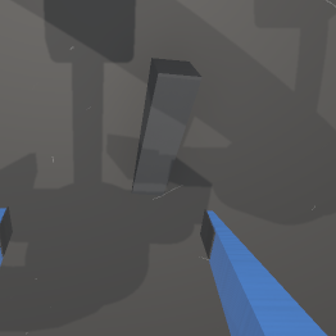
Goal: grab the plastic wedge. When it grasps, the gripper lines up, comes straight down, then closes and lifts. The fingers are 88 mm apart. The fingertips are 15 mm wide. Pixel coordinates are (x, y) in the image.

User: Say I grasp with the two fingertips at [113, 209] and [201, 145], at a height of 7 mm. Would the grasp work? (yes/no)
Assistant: no
